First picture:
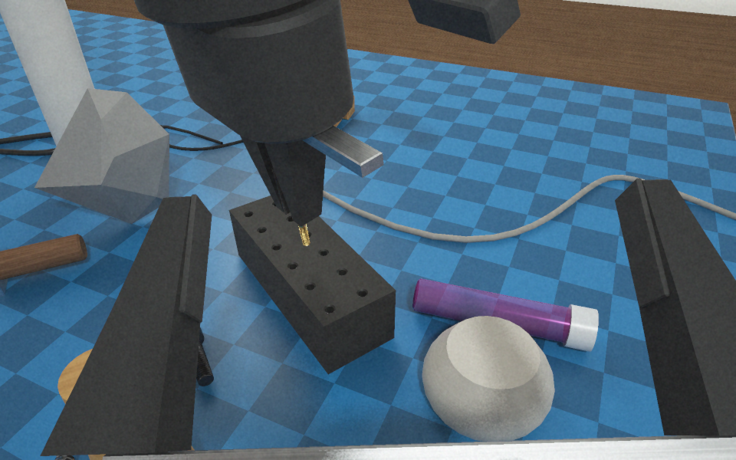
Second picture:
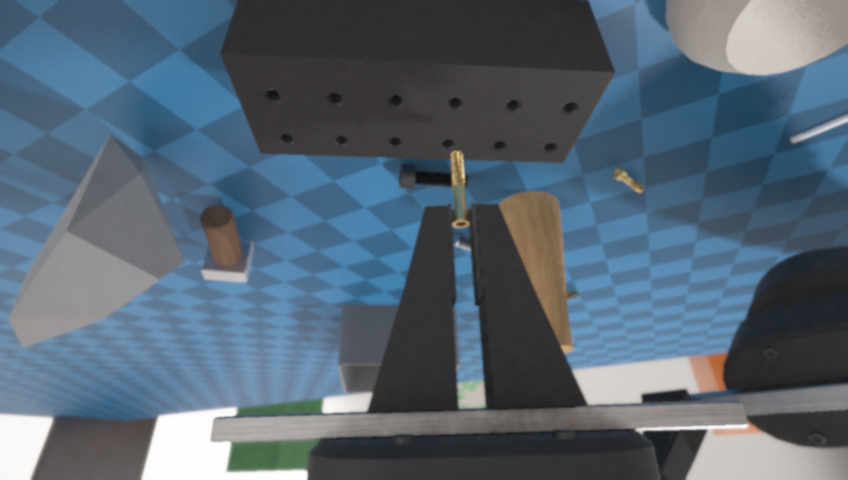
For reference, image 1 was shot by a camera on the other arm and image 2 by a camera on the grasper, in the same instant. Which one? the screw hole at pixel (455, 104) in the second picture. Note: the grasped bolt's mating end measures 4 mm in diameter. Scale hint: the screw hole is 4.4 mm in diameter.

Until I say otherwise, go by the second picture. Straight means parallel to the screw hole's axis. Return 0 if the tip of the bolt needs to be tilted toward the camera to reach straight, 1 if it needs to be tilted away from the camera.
1

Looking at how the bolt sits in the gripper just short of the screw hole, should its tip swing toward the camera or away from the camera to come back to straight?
Its tip should swing 6° away from the camera.

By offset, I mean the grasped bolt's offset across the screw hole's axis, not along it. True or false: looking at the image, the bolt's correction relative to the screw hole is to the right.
True

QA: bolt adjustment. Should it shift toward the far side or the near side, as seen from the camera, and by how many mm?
Near side, 10 mm

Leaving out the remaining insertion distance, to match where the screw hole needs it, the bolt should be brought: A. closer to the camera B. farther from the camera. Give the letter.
A
